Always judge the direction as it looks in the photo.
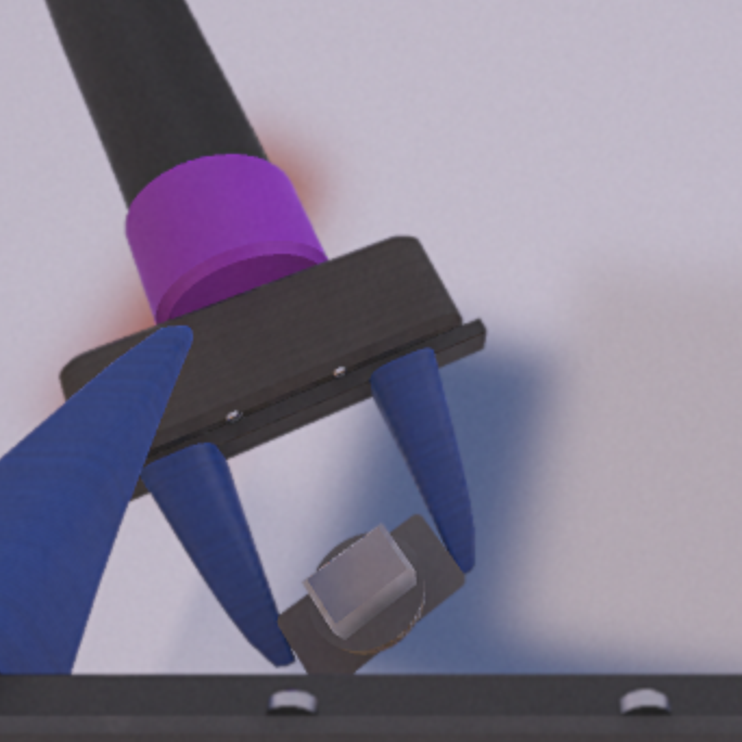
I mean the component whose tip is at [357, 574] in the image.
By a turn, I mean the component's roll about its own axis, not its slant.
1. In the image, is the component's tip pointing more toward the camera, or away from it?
toward

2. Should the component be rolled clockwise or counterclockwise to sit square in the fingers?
clockwise

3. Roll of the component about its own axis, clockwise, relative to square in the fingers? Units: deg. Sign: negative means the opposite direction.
-11
